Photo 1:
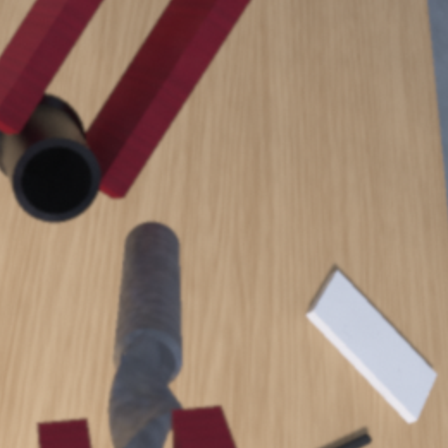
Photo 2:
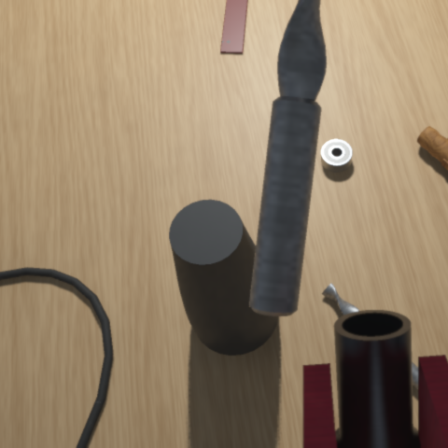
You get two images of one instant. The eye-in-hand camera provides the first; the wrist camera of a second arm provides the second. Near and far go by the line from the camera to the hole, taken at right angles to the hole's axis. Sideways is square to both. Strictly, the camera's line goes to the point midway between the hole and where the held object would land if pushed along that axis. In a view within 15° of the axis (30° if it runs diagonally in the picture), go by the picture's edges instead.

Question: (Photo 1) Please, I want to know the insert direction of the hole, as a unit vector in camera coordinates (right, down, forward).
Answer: [-0.16, -0.27, 0.95]
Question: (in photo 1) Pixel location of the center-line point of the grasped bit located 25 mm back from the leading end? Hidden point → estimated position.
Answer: (149, 317)
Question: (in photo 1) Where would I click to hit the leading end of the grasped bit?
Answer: (152, 245)
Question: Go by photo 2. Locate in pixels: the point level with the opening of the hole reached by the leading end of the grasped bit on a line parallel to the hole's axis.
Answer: (274, 330)
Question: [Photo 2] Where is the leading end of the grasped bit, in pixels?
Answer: (272, 311)
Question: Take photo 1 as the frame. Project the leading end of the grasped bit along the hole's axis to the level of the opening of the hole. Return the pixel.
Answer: (147, 237)
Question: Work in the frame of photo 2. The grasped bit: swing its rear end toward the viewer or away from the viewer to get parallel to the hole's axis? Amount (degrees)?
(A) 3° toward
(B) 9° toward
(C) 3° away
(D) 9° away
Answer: B
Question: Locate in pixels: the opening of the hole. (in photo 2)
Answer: (372, 324)
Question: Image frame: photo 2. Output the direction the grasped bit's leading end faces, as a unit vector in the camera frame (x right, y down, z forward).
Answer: [-0.12, 0.99, 0.06]
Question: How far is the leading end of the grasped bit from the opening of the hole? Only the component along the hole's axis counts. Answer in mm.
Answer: 3.5 mm
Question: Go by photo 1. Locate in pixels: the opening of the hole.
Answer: (56, 180)
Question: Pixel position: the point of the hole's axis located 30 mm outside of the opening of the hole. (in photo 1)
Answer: (89, 250)
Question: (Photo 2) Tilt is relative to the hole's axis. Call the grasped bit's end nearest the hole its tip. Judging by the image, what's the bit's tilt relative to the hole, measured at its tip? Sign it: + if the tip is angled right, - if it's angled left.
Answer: -10°
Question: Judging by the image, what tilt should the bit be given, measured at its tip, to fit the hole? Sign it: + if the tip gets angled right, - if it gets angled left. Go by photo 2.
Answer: 10°
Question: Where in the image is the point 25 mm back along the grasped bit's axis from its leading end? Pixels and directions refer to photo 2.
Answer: (289, 171)
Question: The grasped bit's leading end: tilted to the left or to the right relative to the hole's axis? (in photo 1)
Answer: right
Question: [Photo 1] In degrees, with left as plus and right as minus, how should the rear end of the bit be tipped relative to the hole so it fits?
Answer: -13°
